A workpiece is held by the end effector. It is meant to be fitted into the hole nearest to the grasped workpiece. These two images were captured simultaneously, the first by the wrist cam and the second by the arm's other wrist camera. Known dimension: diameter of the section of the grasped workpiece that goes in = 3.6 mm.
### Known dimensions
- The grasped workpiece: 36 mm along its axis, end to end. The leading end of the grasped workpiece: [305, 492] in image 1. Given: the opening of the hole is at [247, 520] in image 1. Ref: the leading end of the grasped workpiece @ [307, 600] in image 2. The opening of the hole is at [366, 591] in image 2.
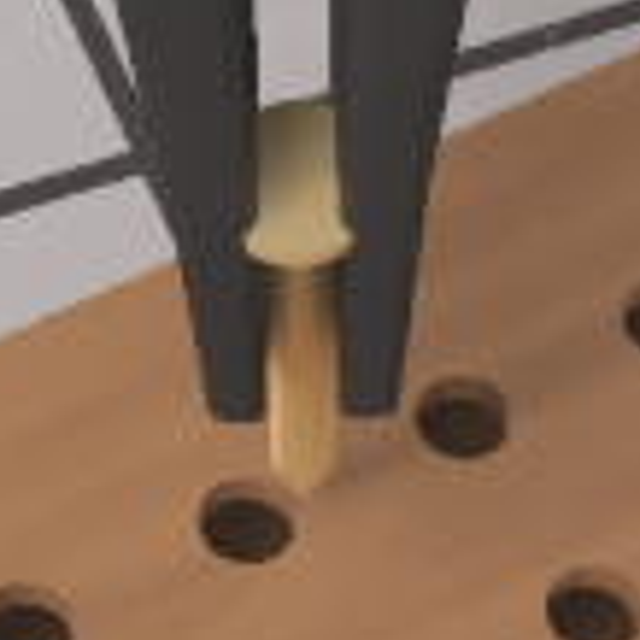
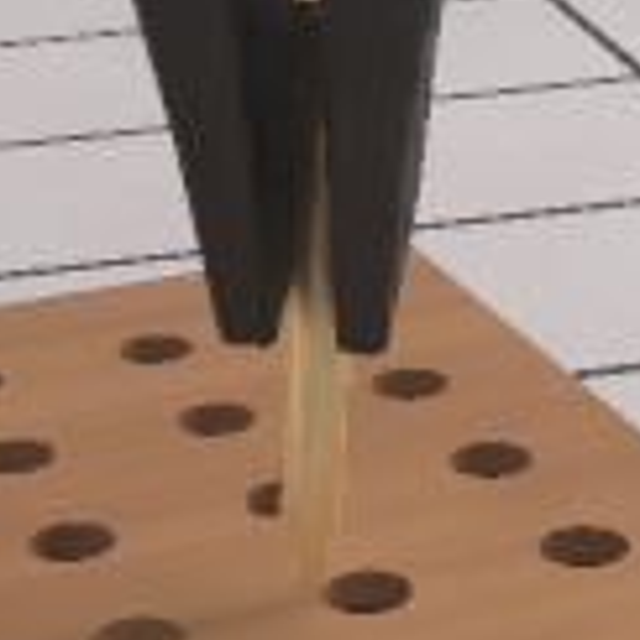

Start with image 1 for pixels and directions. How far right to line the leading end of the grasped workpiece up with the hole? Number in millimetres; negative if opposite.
-3.2

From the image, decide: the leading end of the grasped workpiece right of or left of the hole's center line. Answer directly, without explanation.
right

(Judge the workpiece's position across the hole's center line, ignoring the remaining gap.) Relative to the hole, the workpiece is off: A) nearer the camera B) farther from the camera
B

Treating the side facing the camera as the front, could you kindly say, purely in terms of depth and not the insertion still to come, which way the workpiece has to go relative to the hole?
Toward the front

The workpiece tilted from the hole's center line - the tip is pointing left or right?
right

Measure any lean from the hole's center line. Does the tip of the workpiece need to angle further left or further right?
Further left

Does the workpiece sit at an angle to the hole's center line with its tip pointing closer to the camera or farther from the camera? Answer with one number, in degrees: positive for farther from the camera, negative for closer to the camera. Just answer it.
8
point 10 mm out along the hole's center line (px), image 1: [254, 425]
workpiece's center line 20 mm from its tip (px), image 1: [301, 333]
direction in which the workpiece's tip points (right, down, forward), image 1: [0.01, 0.23, 0.97]
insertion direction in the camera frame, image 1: [-0.06, 0.36, 0.93]
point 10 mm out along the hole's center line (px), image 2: [360, 441]
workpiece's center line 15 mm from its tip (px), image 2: [317, 359]
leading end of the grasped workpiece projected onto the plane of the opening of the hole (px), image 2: [307, 603]
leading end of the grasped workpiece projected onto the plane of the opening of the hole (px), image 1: [305, 494]
